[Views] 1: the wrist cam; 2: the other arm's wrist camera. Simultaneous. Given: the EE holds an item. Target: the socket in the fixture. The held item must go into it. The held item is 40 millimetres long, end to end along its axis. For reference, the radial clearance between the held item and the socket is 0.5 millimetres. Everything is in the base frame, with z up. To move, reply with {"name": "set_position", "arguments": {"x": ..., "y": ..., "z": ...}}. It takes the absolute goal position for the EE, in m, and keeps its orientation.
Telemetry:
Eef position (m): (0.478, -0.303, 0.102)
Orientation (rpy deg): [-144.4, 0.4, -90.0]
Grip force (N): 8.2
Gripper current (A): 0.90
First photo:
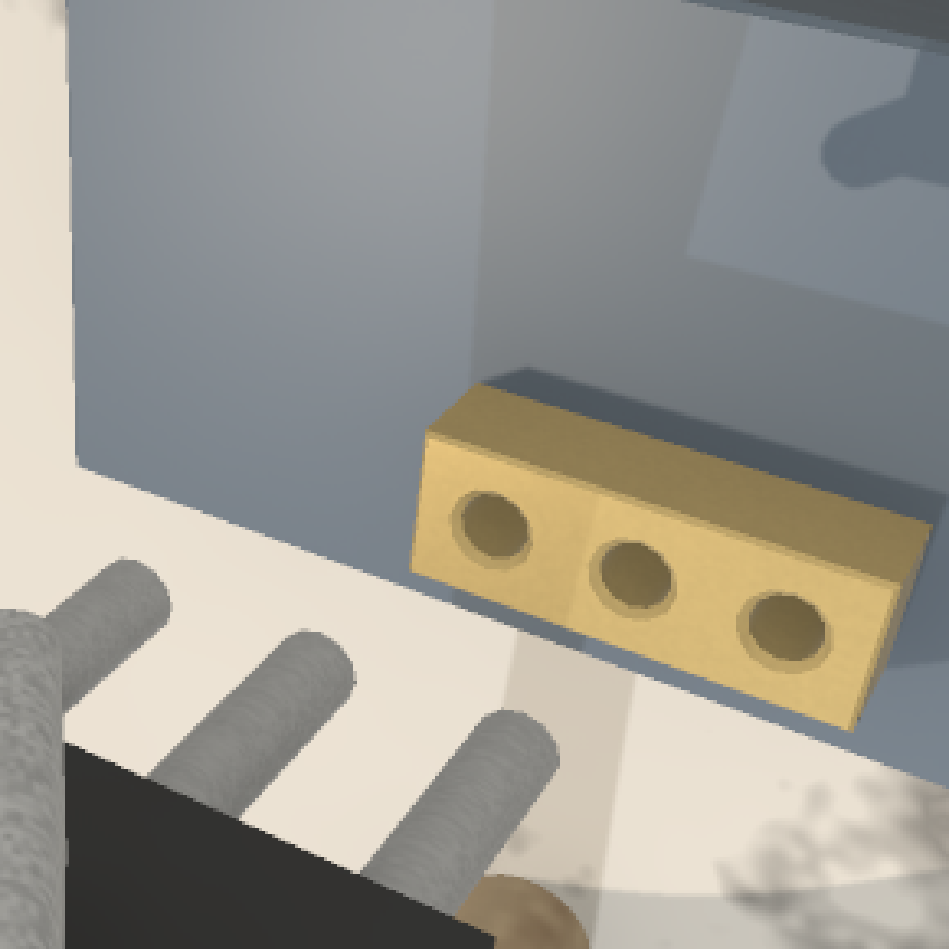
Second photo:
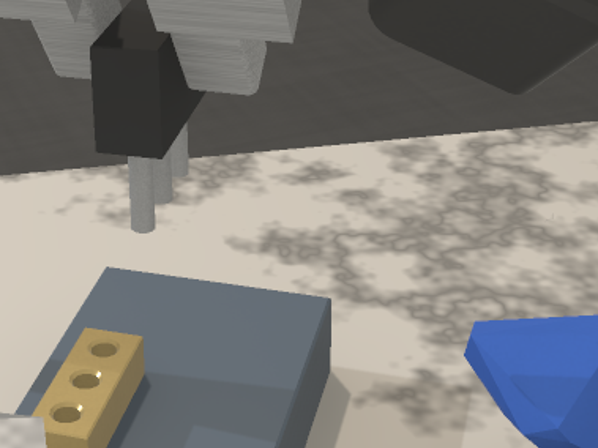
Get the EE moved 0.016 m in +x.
{"name": "set_position", "arguments": {"x": 0.494, "y": -0.303, "z": 0.102}}
